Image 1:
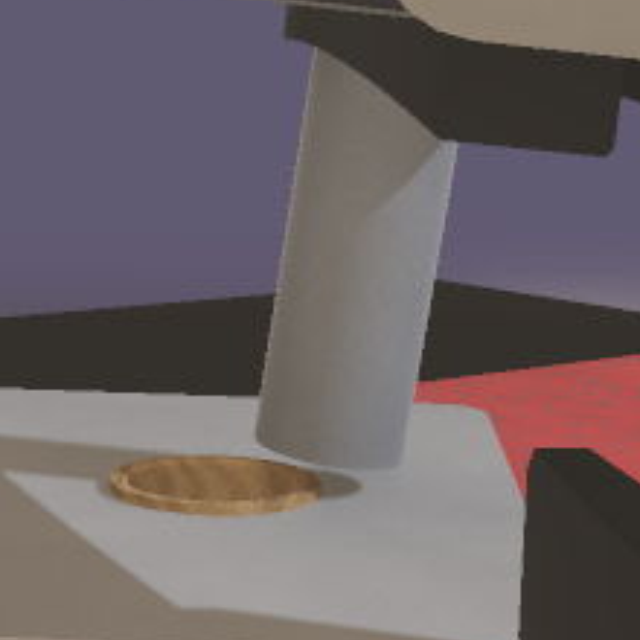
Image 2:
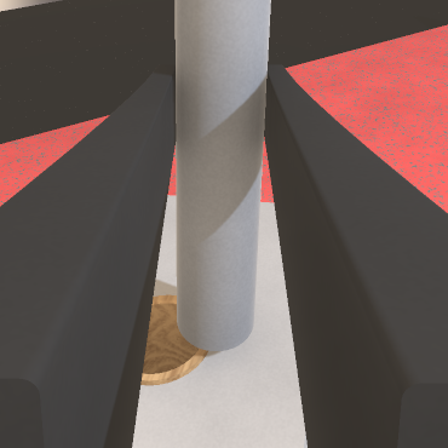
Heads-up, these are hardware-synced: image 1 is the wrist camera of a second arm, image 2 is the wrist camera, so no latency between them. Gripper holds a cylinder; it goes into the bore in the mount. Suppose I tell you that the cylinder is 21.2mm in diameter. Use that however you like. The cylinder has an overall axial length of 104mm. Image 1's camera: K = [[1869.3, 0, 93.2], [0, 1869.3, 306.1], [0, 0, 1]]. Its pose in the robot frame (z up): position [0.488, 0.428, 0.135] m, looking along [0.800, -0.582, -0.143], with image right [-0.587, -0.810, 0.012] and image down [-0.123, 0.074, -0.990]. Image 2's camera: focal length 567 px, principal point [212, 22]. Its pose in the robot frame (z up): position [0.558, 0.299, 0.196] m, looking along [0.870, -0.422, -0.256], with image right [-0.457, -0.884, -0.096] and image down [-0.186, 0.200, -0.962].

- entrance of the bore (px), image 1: [215, 478]
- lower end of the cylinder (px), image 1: [328, 447]
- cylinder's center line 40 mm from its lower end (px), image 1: [374, 168]
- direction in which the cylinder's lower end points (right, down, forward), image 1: [-0.13, 0.97, 0.19]
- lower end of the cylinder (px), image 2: [215, 317]
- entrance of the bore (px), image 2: [158, 333]
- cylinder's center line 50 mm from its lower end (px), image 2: [219, 159]
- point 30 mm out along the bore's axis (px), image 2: [145, 240]
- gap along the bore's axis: 4.3 mm
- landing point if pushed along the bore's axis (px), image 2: [216, 330]
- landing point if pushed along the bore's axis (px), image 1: [327, 476]
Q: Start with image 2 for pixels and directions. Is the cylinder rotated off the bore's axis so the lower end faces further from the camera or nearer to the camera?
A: further
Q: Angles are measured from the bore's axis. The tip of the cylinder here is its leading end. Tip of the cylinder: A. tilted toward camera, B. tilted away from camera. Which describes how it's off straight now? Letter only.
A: B
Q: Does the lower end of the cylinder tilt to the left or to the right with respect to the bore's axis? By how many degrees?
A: left, 5.8 degrees
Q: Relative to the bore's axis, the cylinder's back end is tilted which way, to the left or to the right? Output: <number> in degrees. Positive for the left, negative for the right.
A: -5.8
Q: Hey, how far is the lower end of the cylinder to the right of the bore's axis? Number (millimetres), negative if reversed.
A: 16.0
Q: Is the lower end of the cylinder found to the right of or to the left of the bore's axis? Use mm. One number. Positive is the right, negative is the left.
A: 16.0
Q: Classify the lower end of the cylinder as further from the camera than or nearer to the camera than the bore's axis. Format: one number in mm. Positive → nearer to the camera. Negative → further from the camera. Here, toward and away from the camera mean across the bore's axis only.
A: 2.7
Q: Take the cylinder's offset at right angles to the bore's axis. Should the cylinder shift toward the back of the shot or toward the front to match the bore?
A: Toward the back
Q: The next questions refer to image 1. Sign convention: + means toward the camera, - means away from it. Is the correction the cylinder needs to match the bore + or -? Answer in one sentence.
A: The correction is +.
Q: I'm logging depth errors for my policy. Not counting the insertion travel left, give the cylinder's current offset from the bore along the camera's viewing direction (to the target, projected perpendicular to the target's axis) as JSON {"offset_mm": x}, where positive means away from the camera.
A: {"offset_mm": 3.6}
